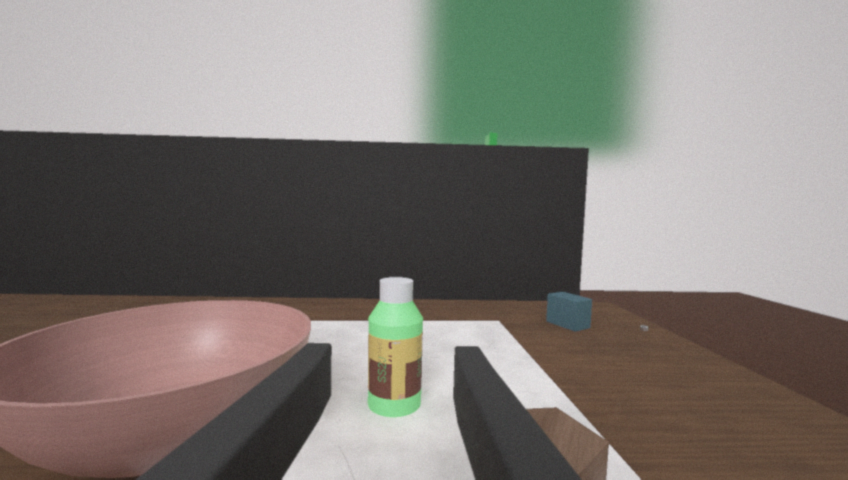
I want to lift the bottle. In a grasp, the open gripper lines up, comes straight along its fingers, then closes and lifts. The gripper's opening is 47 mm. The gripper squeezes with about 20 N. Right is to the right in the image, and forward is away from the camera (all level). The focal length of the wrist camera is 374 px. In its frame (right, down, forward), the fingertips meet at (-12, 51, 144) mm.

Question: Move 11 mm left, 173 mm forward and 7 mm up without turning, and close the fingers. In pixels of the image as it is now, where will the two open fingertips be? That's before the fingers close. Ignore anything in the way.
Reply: (369, 272) and (424, 273)

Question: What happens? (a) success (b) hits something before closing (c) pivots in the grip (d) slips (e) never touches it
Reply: a

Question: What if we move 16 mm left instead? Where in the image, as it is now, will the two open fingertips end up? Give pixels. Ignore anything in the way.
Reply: (291, 369) and (413, 372)

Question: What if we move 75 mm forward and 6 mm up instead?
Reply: (363, 304) and (443, 305)
